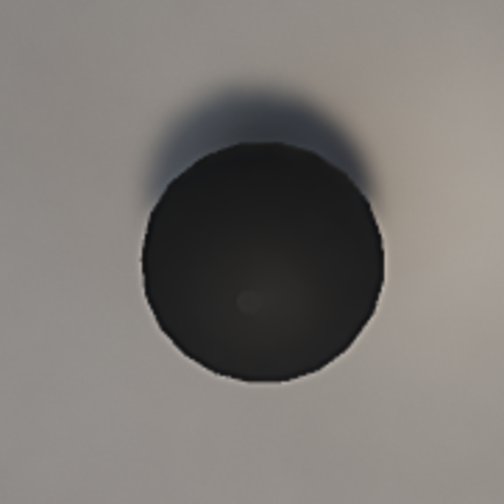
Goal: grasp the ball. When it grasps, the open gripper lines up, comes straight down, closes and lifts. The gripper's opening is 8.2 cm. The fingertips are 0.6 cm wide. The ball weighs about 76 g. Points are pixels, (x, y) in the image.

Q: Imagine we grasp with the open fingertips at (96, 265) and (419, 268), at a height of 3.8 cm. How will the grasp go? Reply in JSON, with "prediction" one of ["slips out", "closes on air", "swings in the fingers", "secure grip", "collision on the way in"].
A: {"prediction": "secure grip"}
